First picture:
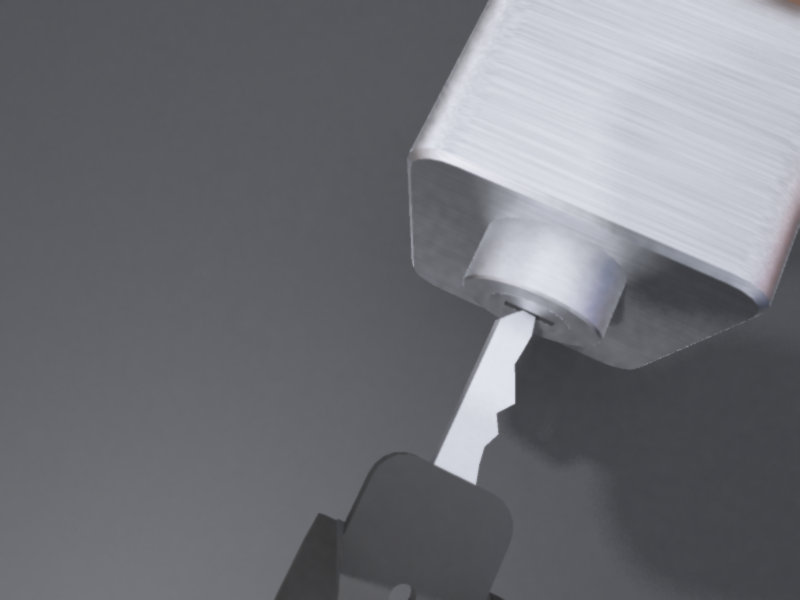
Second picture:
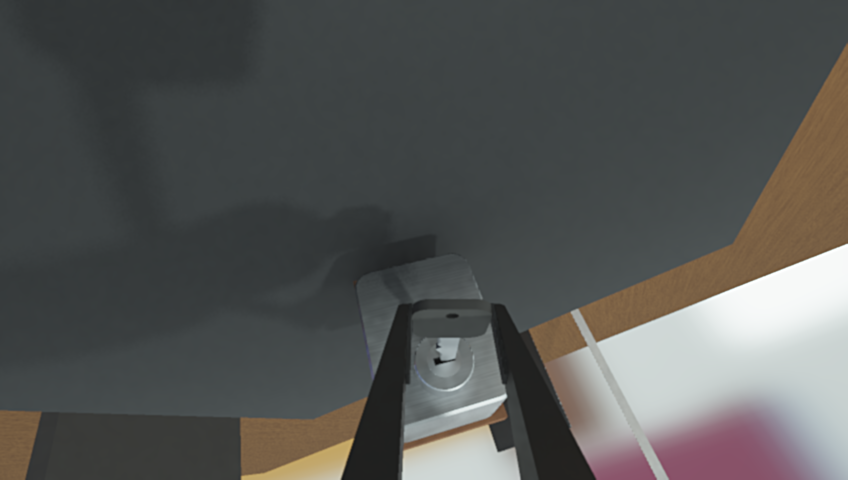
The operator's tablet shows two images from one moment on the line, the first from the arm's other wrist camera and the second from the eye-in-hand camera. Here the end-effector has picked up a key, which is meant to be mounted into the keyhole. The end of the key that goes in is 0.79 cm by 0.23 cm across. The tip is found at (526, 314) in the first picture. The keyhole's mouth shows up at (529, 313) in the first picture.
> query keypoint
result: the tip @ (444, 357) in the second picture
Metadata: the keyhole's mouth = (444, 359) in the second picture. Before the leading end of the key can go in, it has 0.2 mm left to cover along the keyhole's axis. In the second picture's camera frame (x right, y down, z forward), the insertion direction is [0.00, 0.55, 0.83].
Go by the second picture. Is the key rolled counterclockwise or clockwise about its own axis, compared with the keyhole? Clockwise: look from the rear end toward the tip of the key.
clockwise
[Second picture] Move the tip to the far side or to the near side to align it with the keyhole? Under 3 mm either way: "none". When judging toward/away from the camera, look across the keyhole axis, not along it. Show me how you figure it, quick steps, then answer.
The second picture: tip at (444, 357), keyhole at (444, 359)
The first picture: tip at (526, 314), keyhole at (529, 313)
Let g be the gap along the axis, d the offset away from the second picture's camera, and s the offset to the right in the second picture
s ≈ 0.0 mm
In the second picture it looks 0.7 mm out along the axis: 0.29 g + 0.96 d = 0.7
In the first picture it looks 0.3 mm out along the axis: 0.97 g + 0.23 d - 0.13 s = 0.3
Solving: g = 0.1 mm, d = 0.7 mm
So: none
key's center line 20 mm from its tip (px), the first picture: (475, 427)
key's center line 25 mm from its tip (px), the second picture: (447, 336)
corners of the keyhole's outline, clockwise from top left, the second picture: (433, 358), (453, 353), (455, 360), (435, 365)
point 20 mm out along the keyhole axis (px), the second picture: (446, 342)
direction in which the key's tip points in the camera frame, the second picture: [0.00, 0.55, 0.83]
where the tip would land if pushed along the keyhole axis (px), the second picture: (444, 357)
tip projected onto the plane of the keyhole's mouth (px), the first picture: (526, 313)
